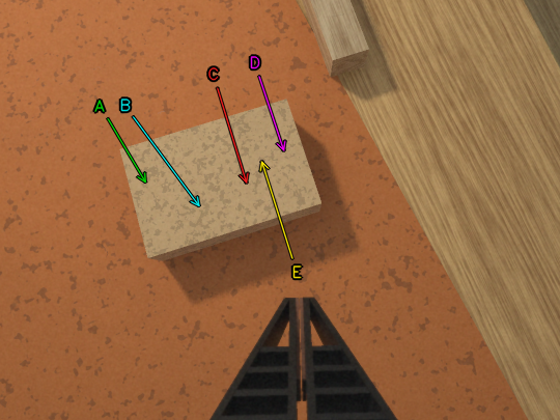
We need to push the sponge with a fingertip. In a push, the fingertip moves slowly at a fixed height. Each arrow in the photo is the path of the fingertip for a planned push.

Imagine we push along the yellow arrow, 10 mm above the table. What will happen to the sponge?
It slides, and turns counterclockwise by about 30° (seen from above).
